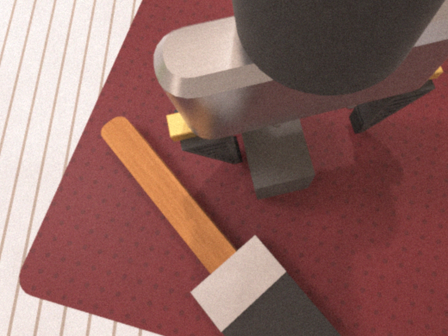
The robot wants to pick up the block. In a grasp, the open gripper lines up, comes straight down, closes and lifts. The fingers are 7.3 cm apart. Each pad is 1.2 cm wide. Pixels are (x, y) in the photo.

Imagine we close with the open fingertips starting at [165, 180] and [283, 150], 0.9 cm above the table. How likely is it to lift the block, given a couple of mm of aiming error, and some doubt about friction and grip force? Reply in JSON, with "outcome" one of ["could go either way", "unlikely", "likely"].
{"outcome": "unlikely"}
